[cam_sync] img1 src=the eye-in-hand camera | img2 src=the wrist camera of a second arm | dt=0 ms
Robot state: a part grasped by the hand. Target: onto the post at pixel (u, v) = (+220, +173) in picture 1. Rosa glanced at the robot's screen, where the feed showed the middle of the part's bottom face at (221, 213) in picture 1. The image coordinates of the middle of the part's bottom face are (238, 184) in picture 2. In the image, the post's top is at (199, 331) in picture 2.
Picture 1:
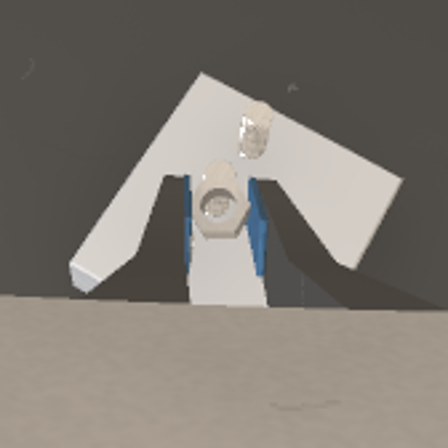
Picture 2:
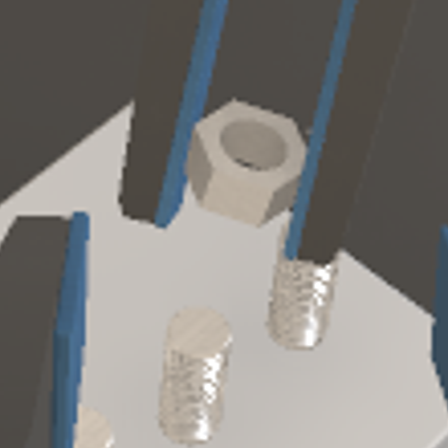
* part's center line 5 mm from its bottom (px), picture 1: (218, 205)
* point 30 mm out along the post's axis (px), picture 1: (234, 92)
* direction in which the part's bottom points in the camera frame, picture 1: [0.16, 0.27, 0.95]
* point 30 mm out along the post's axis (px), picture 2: (224, 112)
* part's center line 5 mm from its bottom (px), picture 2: (253, 145)
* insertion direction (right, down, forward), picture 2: [-0.03, 0.58, 0.81]
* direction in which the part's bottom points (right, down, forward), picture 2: [-0.23, 0.64, 0.73]
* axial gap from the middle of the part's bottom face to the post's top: 7.4 mm
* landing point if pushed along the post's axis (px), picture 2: (231, 235)
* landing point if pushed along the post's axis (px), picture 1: (217, 229)
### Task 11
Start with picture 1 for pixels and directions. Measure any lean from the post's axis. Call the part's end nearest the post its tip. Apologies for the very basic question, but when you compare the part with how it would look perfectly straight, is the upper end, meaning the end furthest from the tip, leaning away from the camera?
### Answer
No
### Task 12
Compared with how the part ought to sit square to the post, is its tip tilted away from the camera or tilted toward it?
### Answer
Away from the camera
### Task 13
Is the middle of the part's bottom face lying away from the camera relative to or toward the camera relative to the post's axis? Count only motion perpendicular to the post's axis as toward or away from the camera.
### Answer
toward
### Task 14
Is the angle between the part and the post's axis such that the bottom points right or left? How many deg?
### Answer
right, 8°
